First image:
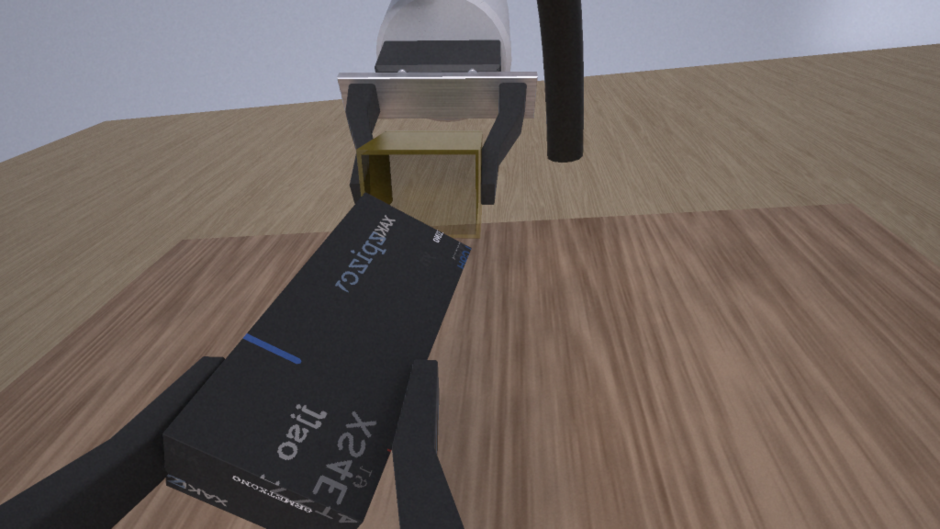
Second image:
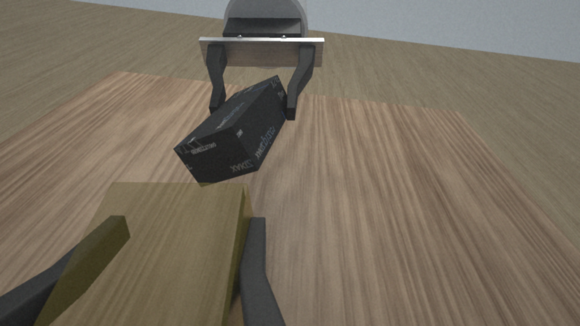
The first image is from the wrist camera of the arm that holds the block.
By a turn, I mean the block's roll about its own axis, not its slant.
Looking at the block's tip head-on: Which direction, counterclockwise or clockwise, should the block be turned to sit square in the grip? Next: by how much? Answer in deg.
25.8 degrees clockwise
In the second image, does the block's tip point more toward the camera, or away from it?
toward
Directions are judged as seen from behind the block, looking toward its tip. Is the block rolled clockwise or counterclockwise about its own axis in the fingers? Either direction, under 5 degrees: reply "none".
clockwise
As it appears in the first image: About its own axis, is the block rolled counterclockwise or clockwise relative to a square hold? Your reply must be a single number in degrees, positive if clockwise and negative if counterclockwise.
25.8
